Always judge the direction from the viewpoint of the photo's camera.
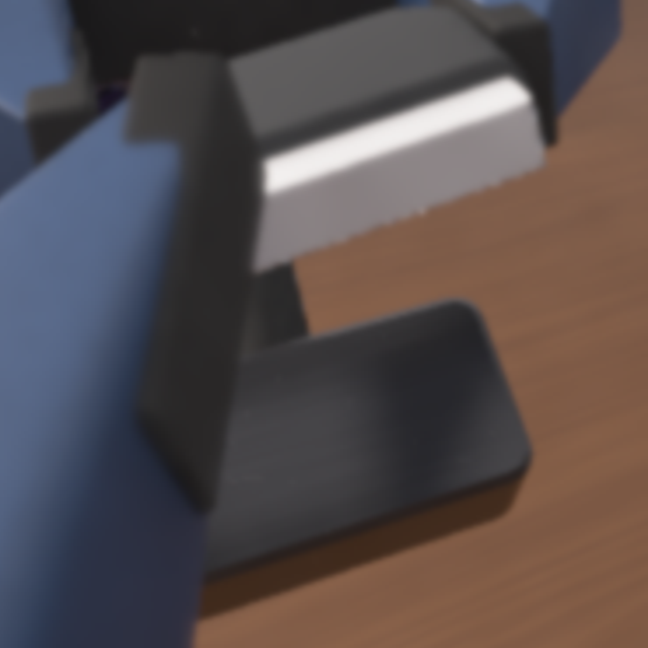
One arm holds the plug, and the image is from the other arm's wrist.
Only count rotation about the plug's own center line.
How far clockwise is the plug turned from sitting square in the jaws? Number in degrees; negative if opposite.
-8
